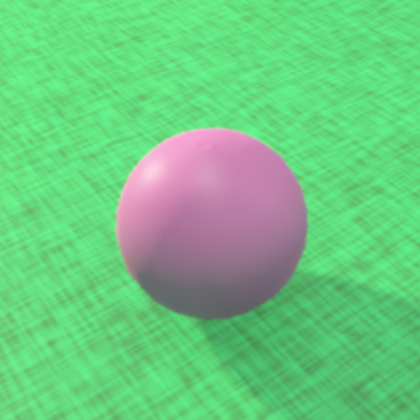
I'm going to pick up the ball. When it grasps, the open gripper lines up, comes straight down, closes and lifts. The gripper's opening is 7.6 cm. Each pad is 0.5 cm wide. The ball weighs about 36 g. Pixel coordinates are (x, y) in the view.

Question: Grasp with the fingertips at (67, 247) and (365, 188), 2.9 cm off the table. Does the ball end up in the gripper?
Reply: Yes
